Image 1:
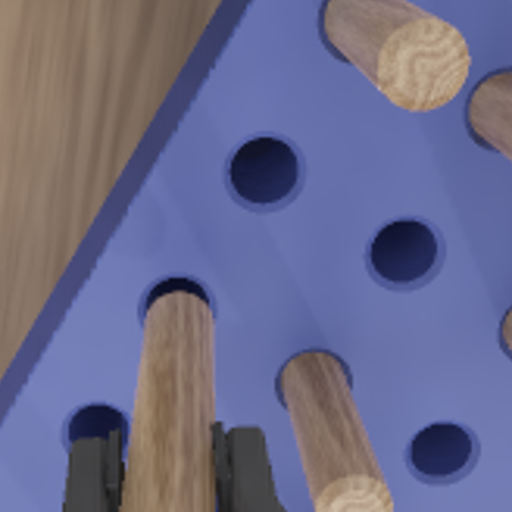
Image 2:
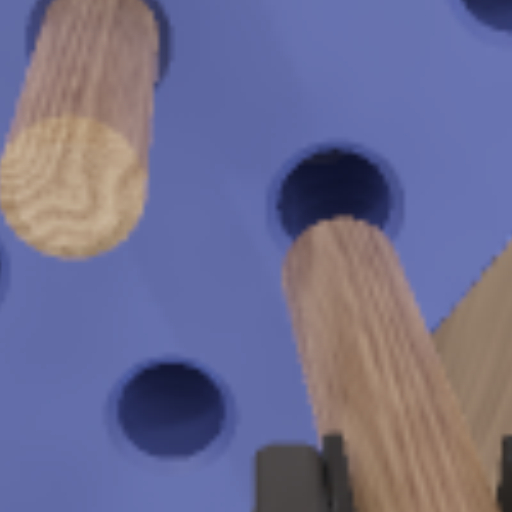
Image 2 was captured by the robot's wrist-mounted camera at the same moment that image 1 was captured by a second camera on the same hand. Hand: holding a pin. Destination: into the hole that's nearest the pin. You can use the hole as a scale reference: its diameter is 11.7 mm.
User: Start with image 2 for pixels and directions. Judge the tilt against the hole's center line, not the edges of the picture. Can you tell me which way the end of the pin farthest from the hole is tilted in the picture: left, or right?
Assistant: Right
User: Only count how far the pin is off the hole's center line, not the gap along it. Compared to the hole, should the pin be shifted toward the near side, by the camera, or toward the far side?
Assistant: Toward the near side, 2.3 mm.
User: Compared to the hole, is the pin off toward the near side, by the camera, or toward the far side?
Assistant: Toward the far side, 2.3 mm.
